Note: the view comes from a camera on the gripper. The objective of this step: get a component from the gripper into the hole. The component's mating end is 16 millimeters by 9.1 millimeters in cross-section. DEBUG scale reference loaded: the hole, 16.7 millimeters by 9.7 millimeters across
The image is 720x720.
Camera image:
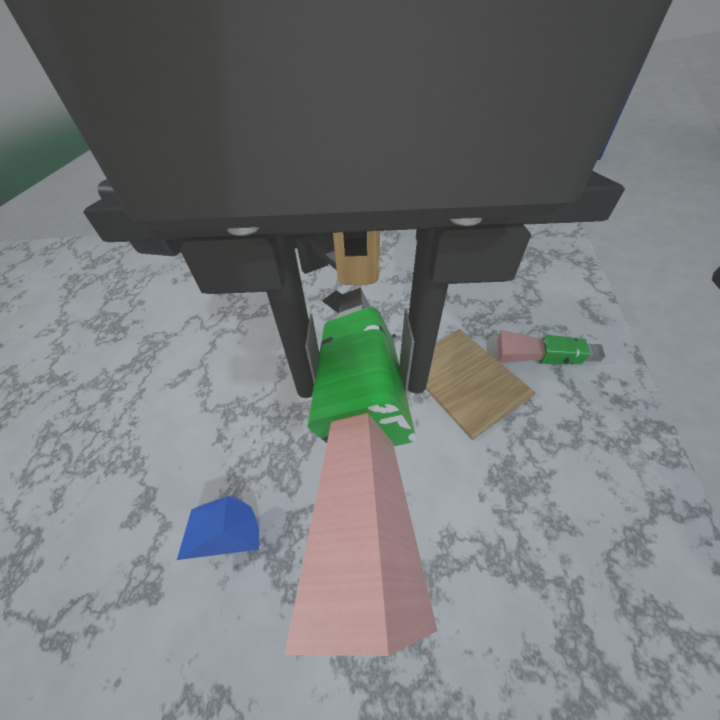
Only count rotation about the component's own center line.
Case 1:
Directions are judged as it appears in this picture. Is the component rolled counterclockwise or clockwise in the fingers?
counterclockwise

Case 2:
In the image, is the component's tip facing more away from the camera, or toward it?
away

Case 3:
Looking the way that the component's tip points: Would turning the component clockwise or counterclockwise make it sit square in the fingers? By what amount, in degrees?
clockwise, 21°

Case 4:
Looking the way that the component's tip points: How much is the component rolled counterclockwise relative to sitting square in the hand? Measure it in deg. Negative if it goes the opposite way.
+21

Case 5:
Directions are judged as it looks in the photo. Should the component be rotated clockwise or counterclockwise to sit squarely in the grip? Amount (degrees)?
clockwise, 21°
